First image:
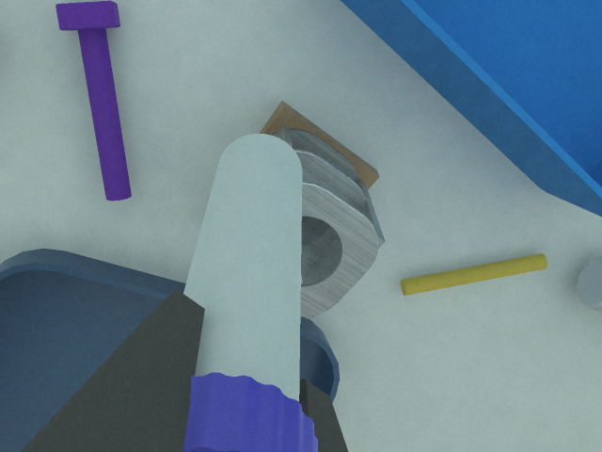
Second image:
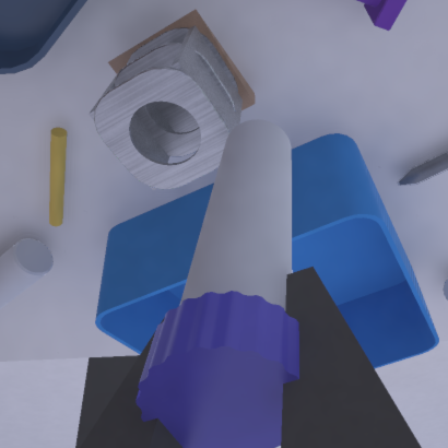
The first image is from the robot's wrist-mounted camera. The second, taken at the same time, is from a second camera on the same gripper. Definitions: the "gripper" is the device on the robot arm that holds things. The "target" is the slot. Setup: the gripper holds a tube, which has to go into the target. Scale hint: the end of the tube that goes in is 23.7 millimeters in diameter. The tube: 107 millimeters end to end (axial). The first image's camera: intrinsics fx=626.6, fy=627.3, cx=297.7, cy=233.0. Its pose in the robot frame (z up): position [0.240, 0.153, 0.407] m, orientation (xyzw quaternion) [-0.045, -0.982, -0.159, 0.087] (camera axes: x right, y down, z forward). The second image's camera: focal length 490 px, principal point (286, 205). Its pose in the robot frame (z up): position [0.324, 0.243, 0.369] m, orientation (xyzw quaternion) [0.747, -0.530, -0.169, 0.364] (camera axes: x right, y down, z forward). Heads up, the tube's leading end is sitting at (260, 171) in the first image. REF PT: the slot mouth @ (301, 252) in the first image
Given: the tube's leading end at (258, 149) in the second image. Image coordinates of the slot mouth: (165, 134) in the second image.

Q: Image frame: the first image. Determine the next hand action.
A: Tilt the tube's tail end 3° right and 3° towards the camera, pivoting on its tip. Shift the tube 11 mm right and 33 mm away from the camera. Then push it straight in.
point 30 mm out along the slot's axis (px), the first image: (307, 307)
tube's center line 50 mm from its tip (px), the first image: (245, 275)
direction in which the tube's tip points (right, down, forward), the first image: [0.01, -0.53, 0.85]
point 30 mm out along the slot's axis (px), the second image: (148, 177)
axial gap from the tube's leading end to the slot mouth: 9 mm
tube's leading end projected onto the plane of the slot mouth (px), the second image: (258, 138)
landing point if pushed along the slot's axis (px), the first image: (260, 159)
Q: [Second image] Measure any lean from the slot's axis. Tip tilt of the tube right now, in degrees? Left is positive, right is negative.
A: -3°
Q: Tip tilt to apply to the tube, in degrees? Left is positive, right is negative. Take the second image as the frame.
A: +3°
